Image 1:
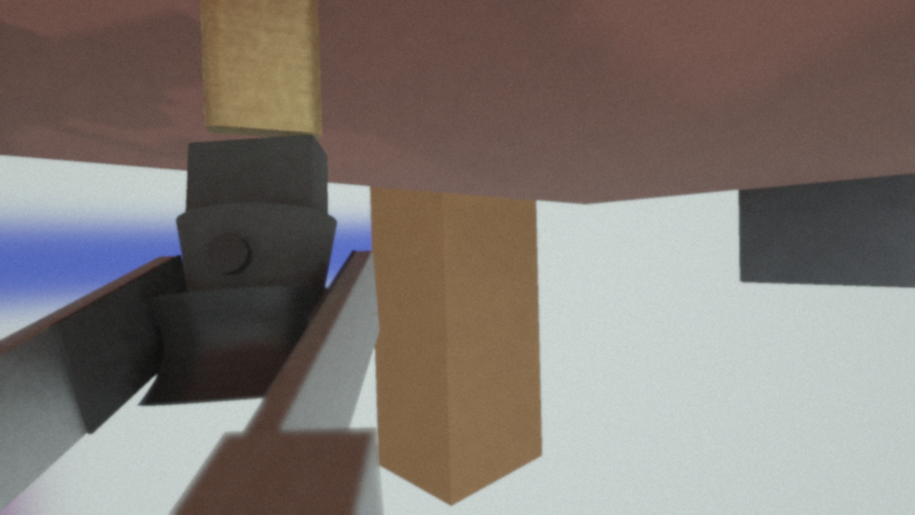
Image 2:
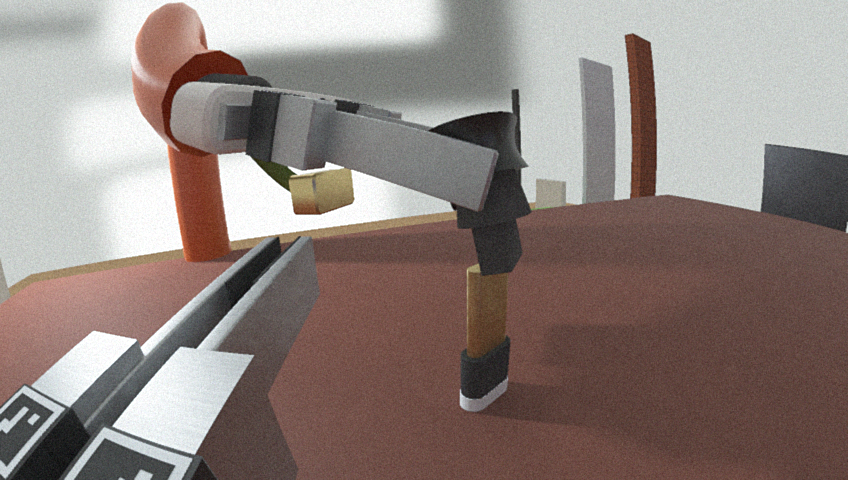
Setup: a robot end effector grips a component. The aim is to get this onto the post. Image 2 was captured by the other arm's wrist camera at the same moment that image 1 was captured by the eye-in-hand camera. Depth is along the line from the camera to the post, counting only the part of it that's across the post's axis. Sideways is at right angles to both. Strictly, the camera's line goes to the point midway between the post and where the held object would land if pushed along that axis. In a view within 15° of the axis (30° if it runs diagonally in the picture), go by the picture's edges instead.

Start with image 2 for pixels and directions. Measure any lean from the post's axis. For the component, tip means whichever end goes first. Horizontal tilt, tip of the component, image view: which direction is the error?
Right
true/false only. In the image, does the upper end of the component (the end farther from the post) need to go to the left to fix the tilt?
false
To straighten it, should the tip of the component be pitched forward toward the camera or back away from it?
The tip should be pitched back away from the camera.
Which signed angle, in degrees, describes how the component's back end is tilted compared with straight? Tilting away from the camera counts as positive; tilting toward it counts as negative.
+5.1°
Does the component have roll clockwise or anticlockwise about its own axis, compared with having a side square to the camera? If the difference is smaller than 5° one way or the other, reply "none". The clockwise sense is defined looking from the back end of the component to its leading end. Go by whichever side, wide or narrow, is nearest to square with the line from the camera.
clockwise
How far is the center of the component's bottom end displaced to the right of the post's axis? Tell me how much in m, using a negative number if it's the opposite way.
0.0063
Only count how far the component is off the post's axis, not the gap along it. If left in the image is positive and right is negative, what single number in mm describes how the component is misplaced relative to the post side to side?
-6.3 mm
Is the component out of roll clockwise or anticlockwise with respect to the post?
anticlockwise
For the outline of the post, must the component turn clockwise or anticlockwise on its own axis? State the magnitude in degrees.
clockwise, 23.8°
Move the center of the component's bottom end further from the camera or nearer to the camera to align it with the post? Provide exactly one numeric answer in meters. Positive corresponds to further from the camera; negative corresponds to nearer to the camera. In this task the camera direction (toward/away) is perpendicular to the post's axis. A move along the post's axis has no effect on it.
0.0056
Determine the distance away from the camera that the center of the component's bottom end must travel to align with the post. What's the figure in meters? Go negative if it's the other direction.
0.0056
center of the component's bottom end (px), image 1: (261, 149)
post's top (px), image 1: (266, 133)
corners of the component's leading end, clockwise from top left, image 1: (186, 142), (313, 133), (328, 155), (214, 163)
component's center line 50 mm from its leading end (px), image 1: (258, 359)
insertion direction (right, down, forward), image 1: [-0.03, -1.00, -0.02]
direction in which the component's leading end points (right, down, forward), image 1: [-0.07, -0.98, 0.20]
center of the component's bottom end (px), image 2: (503, 263)
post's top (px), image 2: (488, 264)
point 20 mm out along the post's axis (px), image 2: (489, 218)
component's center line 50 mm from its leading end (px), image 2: (477, 143)
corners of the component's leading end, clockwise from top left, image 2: (496, 257), (523, 253), (512, 272), (480, 276)
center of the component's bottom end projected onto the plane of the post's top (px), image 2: (503, 268)
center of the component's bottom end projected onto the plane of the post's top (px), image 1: (261, 141)
